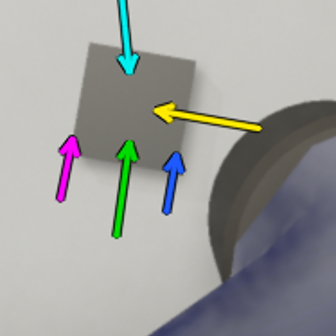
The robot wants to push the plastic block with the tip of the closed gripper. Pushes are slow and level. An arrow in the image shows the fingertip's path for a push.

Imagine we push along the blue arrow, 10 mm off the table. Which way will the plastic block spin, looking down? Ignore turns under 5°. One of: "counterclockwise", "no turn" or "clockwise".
counterclockwise
